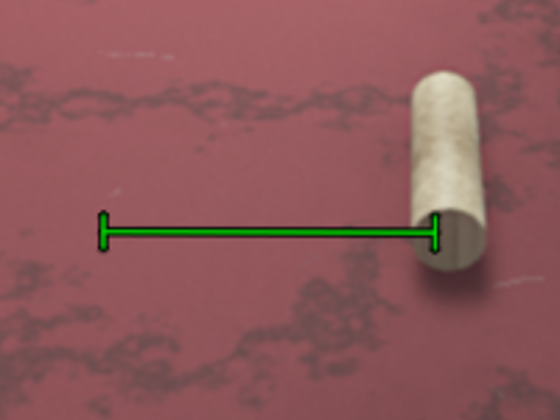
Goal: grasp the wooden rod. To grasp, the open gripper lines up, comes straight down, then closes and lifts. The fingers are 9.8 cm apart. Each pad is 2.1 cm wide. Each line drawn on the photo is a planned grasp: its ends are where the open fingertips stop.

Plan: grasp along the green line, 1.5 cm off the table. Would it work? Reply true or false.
false
